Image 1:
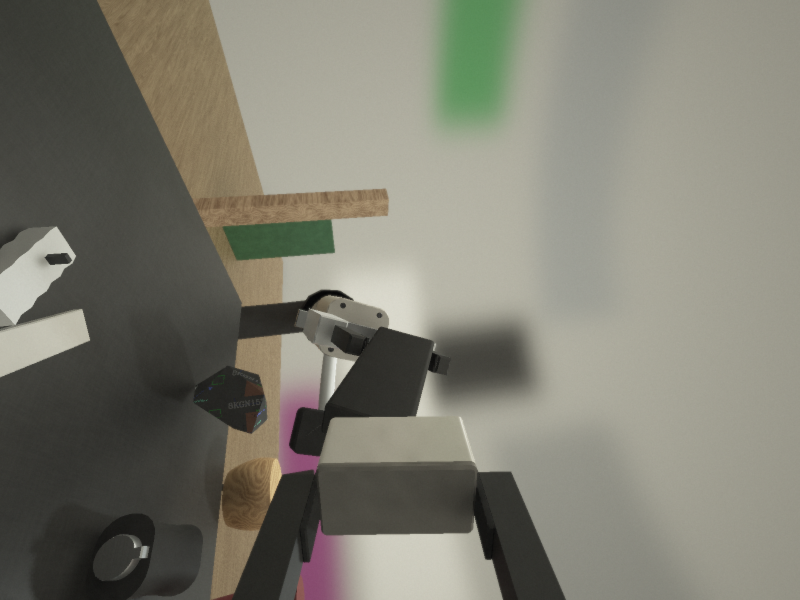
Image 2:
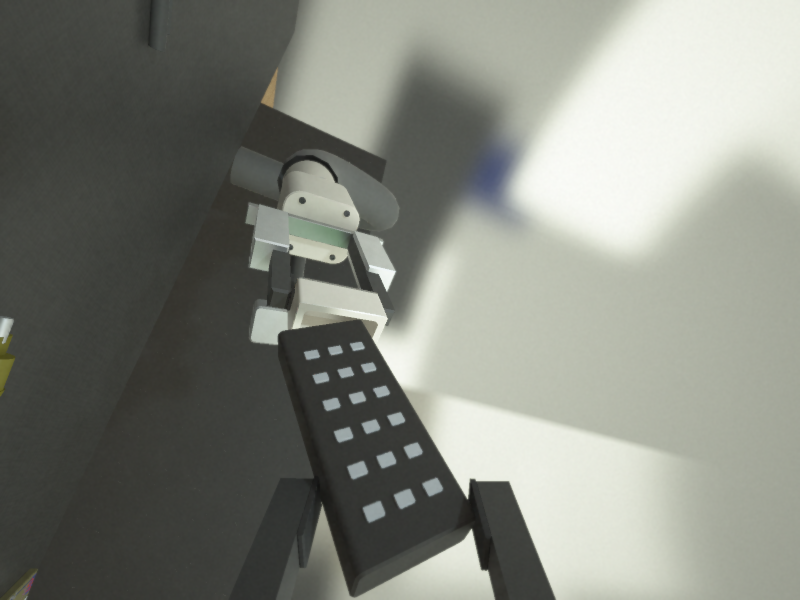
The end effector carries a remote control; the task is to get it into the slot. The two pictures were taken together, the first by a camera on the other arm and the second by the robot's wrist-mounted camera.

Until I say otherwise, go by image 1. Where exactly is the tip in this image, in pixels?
(364, 432)
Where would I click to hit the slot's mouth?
(396, 446)
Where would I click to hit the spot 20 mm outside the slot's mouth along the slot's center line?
(396, 413)
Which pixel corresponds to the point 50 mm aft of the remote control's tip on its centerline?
(391, 373)
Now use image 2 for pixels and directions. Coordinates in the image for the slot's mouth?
(338, 329)
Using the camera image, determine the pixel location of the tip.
(321, 337)
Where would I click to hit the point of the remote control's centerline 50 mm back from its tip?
(363, 434)
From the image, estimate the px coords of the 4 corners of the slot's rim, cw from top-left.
(305, 309), (379, 322), (368, 347), (296, 337)
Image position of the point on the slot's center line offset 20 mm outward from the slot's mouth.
(344, 356)
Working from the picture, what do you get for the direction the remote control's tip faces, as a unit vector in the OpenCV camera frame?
[-0.43, -0.59, 0.68]
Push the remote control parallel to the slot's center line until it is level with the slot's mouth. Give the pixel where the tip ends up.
(317, 314)
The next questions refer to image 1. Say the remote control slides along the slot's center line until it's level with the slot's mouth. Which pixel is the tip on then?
(360, 463)
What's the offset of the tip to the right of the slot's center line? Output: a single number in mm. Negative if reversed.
-12.1
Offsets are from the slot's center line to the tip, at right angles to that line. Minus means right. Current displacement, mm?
12.1 mm
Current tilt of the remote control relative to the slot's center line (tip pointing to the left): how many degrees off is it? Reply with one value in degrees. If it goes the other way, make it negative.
12
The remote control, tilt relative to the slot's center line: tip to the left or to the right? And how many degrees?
left, 12°
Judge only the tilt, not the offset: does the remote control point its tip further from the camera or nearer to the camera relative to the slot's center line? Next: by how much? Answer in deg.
further, 1°
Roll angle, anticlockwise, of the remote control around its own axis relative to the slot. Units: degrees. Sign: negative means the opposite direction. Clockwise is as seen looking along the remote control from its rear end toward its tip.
12
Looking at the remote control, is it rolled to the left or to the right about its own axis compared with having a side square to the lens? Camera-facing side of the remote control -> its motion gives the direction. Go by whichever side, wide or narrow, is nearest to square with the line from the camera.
left
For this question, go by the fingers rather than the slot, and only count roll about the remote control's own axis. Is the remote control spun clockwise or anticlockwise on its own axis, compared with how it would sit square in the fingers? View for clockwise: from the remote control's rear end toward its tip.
clockwise
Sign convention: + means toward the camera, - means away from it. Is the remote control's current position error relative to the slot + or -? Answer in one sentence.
The error is -.
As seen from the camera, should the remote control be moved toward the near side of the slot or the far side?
near
